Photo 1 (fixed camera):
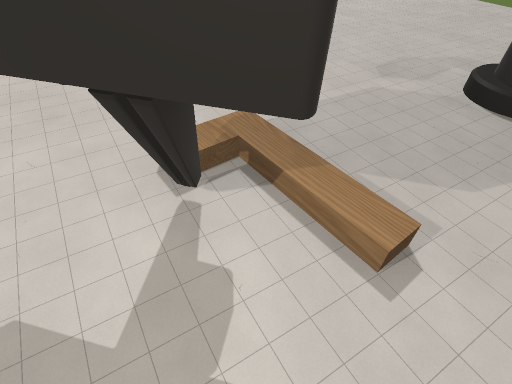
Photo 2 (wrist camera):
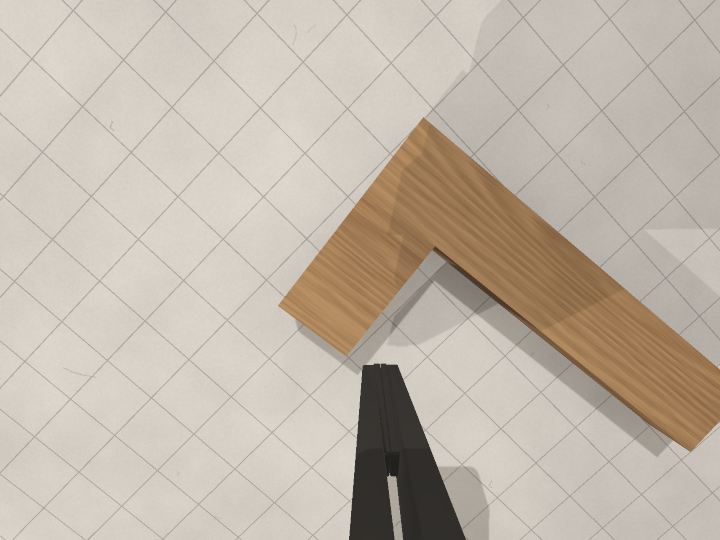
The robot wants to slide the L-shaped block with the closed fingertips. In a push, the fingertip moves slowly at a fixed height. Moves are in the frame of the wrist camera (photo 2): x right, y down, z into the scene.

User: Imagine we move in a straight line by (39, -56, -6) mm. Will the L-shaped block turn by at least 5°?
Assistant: Yes.
